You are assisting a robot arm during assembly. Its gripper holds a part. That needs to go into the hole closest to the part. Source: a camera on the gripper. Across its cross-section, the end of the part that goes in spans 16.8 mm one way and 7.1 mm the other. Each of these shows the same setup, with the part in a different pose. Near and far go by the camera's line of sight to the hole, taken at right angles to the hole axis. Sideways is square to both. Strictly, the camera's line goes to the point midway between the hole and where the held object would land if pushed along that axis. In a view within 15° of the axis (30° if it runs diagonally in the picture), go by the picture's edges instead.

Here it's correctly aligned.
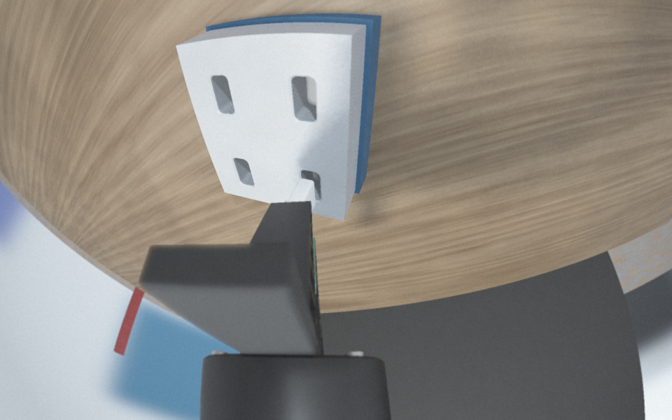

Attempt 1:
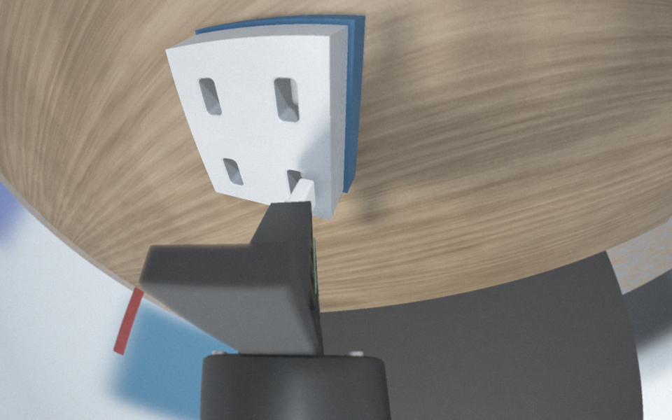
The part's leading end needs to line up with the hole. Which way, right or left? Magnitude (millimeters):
left, 6.1 mm

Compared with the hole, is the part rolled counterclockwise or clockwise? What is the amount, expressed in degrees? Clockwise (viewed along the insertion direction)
0 deg

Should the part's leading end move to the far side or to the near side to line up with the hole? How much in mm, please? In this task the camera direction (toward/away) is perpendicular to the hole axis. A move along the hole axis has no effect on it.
far side, 3.5 mm

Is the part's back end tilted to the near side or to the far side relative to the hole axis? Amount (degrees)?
0 deg

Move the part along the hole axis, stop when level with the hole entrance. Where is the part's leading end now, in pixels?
[309, 188]
